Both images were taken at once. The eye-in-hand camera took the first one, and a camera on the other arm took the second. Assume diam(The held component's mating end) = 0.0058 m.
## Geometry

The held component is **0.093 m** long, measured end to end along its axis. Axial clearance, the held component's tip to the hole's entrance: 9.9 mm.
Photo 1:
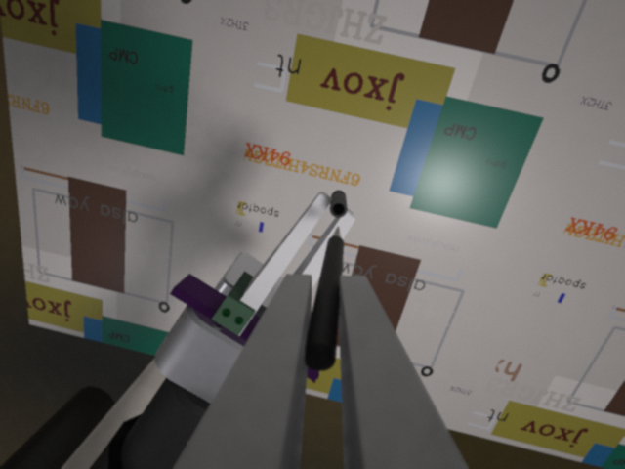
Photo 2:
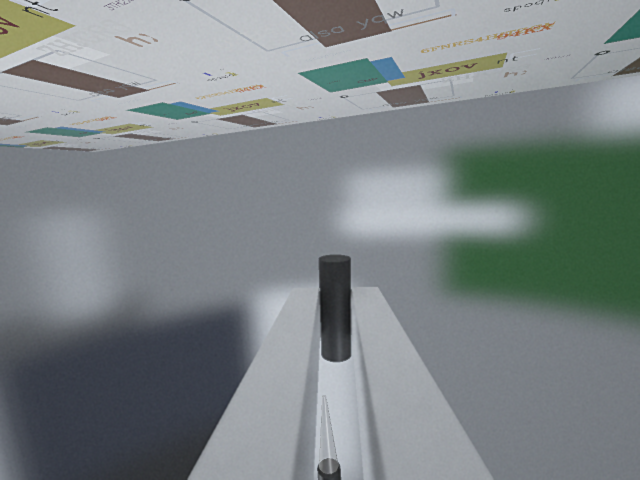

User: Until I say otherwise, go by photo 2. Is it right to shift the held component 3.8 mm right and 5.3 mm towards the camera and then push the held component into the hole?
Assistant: No. That move goes the wrong way. Tilt the held component's tail end 2° left, pivoting on its tip. Shift the held component 3.8 mm right and 5.3 mm away from the camera. Then guide it straight in.
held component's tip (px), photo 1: (338, 227)
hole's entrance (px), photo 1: (338, 209)
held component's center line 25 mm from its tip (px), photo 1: (335, 245)
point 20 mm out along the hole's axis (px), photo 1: (338, 219)
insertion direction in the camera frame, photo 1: [0.08, -0.32, 0.95]
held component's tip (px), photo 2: (324, 396)
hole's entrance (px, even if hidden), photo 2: (336, 353)
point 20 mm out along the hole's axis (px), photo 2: (337, 413)
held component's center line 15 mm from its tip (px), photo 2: (327, 442)
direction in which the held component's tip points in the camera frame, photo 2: [-0.06, -0.99, -0.15]
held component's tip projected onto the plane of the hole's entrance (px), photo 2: (323, 364)
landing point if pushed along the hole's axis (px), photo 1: (338, 221)
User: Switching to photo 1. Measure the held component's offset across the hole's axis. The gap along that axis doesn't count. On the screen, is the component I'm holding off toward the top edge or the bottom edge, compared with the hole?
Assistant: bottom
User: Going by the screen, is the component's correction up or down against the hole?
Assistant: The correction is up on the screen.
